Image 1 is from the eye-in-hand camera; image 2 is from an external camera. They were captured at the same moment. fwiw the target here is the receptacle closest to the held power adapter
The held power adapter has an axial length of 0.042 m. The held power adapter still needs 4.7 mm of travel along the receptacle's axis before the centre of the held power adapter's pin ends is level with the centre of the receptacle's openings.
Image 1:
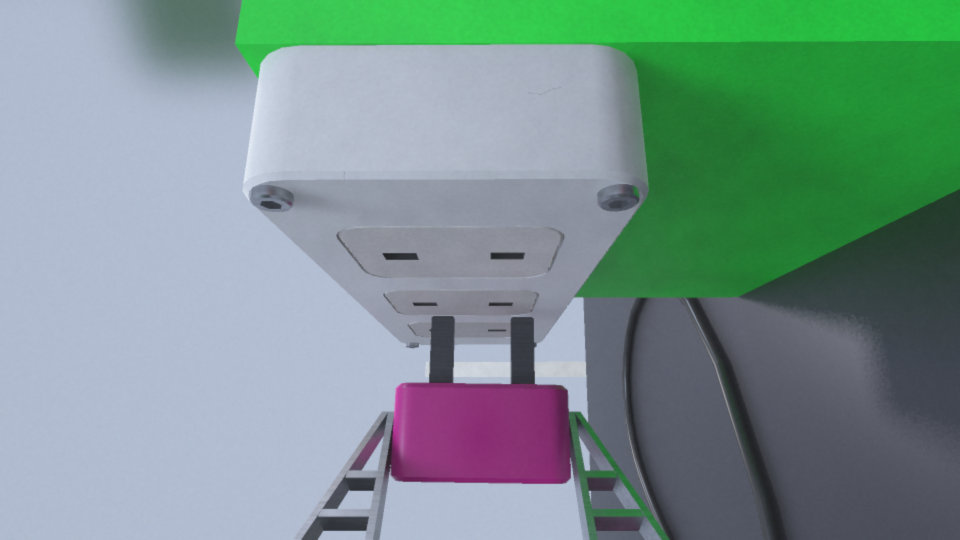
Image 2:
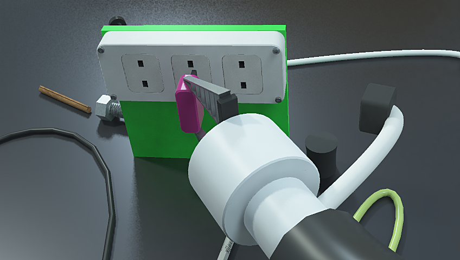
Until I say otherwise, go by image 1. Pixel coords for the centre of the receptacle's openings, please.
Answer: x=462, y=304

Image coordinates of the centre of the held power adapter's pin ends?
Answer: x=482, y=317

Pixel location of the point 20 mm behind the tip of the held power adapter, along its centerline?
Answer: x=481, y=390

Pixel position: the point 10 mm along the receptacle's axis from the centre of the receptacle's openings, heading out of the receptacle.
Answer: x=462, y=338

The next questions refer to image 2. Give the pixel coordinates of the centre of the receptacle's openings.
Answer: x=192, y=74

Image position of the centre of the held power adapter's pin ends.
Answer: x=196, y=83

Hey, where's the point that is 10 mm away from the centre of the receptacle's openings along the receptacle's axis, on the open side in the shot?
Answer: x=189, y=81

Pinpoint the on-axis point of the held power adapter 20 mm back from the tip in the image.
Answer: x=192, y=96

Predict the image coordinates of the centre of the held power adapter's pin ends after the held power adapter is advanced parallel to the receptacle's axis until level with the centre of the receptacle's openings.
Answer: x=197, y=79

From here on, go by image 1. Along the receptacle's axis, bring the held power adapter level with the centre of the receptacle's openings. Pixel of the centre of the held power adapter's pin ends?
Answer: x=482, y=301

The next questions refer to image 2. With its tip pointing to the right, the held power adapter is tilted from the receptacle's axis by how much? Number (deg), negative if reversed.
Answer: -0.5

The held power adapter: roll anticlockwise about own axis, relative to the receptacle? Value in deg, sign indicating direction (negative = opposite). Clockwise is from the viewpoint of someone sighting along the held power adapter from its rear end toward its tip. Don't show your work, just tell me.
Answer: -0.4

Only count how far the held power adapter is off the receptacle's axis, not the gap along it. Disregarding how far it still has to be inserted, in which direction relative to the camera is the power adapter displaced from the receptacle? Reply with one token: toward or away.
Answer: away

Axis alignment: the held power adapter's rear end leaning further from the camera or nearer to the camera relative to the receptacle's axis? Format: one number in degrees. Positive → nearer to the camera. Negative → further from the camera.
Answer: 1.0

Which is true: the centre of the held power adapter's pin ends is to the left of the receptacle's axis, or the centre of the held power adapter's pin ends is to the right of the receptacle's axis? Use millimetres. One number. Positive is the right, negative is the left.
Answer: 5.7

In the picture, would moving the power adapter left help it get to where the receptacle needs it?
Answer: Yes

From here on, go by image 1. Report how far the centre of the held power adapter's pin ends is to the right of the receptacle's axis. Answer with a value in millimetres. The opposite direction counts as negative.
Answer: 5.7

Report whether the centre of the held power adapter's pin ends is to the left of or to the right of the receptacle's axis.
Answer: Right
